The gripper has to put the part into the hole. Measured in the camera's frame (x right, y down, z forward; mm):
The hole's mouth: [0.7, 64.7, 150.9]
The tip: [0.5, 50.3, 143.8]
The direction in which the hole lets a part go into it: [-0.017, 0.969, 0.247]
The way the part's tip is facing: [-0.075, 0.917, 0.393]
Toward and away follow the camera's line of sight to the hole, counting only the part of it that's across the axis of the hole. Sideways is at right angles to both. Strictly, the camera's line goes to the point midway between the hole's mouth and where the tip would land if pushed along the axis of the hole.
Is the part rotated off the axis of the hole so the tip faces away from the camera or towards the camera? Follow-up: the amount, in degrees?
9° away

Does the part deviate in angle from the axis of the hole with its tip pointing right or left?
left

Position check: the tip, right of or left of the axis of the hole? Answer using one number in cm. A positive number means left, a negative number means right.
0.04

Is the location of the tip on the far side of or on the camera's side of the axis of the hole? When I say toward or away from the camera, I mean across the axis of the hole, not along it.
camera's side
